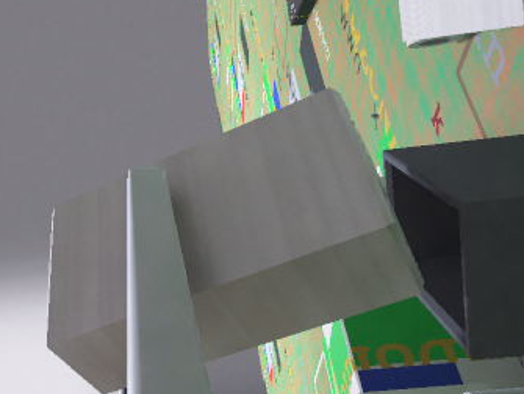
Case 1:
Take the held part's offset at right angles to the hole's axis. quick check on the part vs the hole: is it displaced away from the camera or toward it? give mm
toward the camera, 10.7 mm

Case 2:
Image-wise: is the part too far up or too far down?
Too far up

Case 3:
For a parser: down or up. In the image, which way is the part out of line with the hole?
up

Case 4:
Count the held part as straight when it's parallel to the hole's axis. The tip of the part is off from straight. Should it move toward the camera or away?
away

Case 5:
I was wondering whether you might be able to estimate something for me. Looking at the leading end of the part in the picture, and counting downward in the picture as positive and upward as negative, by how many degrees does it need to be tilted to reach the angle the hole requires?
+14°

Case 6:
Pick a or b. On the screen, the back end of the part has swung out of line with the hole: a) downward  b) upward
a
